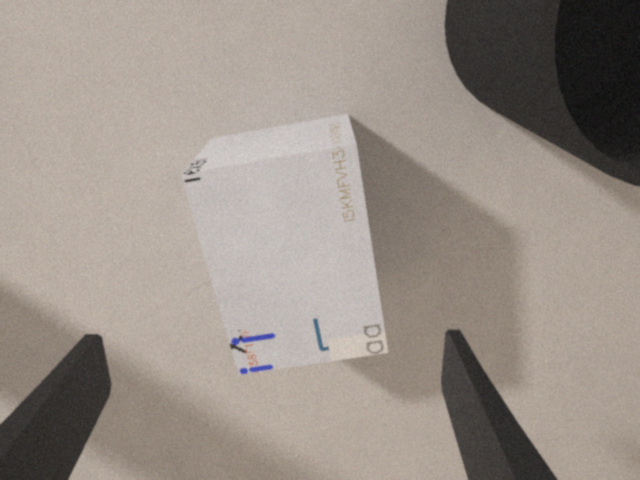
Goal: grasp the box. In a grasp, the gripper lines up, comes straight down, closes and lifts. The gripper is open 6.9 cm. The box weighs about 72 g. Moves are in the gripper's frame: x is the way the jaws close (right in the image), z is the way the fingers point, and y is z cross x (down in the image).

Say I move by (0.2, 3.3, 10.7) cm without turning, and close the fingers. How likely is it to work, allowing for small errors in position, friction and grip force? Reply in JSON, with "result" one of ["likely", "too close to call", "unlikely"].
{"result": "likely"}
